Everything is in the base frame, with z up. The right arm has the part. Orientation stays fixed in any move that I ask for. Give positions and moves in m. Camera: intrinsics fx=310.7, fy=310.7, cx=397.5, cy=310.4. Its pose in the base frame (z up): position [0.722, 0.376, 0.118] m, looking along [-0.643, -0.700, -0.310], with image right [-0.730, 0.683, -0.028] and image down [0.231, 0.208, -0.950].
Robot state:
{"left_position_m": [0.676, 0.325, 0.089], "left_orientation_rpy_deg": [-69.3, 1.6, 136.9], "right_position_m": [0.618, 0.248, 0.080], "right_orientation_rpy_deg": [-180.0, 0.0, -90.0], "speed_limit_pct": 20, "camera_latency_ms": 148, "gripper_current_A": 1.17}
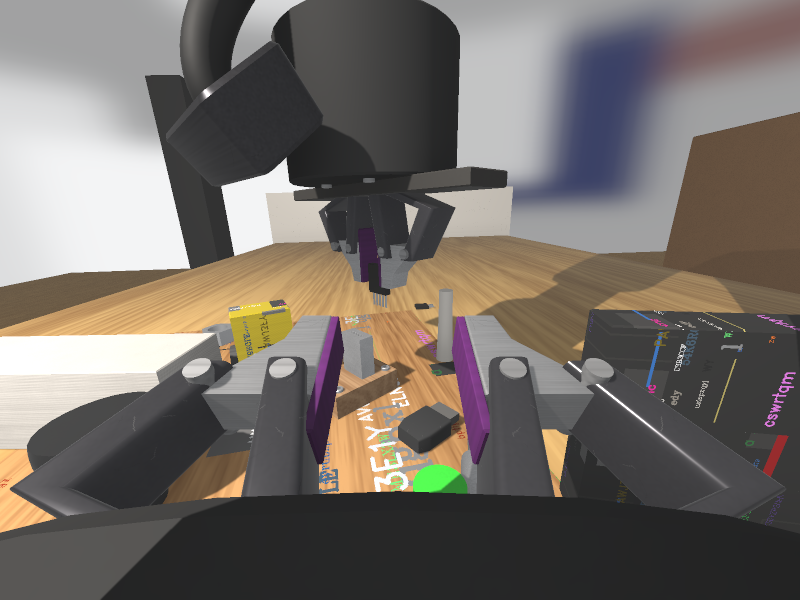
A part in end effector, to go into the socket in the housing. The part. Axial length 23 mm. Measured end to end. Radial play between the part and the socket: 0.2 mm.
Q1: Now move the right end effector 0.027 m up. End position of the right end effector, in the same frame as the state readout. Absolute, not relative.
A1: [0.618, 0.248, 0.107]
